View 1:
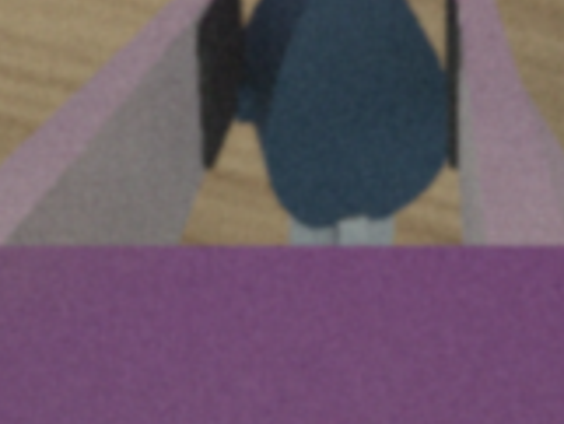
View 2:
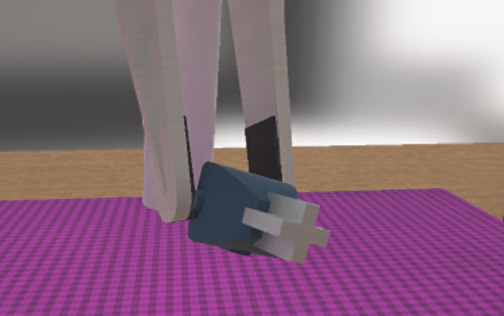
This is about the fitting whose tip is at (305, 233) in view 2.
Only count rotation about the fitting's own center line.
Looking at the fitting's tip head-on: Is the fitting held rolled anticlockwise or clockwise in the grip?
Clockwise

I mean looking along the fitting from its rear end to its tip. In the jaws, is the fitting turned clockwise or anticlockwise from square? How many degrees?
16° anticlockwise
